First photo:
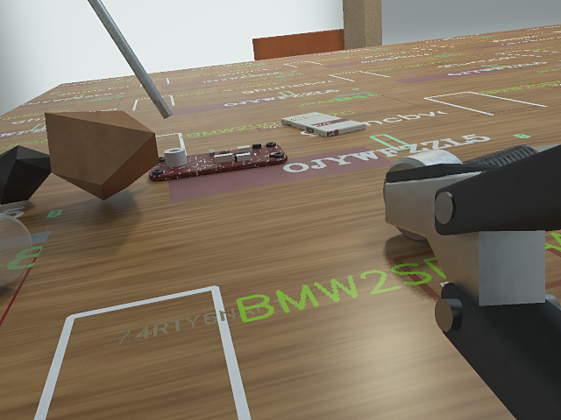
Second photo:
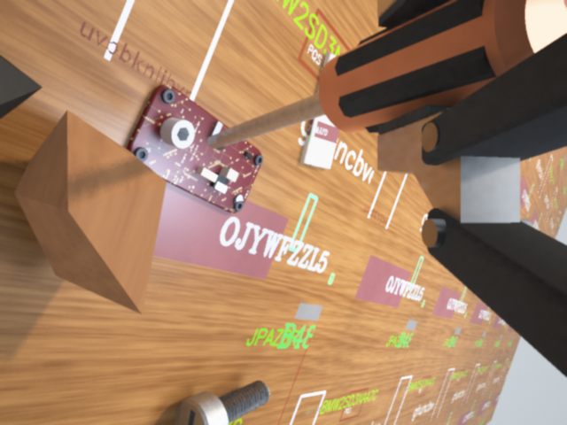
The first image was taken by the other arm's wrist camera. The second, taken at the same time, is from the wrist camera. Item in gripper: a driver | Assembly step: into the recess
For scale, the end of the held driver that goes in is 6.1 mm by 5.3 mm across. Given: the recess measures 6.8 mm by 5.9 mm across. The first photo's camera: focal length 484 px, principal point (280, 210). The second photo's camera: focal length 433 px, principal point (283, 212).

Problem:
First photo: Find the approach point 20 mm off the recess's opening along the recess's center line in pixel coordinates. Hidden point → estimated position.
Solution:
(168, 116)

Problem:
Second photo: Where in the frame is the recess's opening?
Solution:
(183, 134)

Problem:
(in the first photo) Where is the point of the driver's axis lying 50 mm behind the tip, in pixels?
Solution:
(117, 37)

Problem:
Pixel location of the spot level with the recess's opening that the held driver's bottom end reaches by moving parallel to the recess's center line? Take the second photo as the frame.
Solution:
(183, 134)

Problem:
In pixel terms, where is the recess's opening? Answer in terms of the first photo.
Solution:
(174, 150)

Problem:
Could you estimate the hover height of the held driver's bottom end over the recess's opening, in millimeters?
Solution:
19.9 mm

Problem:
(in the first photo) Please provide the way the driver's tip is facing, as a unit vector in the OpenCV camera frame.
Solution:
[0.50, 0.83, 0.26]

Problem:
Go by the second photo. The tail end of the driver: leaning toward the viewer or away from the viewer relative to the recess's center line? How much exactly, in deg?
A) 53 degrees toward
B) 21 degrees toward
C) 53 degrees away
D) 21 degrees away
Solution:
B

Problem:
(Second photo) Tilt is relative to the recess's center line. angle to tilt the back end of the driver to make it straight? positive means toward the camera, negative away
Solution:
-21°

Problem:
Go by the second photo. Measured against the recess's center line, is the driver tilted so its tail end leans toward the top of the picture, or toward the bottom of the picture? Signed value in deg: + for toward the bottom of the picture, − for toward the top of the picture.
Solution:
-13

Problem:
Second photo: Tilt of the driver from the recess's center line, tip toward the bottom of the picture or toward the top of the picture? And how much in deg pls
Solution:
down, 13 degrees

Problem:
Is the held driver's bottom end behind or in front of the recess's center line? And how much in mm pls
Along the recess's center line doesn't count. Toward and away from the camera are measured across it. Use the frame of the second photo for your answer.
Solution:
behind, 0.2 mm

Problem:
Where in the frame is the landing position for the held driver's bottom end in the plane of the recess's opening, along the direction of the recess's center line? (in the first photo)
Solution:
(174, 150)

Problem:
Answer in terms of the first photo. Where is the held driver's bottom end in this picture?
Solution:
(168, 116)

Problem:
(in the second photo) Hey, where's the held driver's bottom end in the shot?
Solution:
(213, 142)

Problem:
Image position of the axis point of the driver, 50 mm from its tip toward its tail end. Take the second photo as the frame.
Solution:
(275, 120)

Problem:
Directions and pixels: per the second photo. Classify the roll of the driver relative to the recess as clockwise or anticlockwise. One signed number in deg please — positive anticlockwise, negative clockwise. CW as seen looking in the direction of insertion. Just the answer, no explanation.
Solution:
21

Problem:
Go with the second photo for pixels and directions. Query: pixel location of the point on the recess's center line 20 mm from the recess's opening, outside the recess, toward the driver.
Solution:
(213, 141)
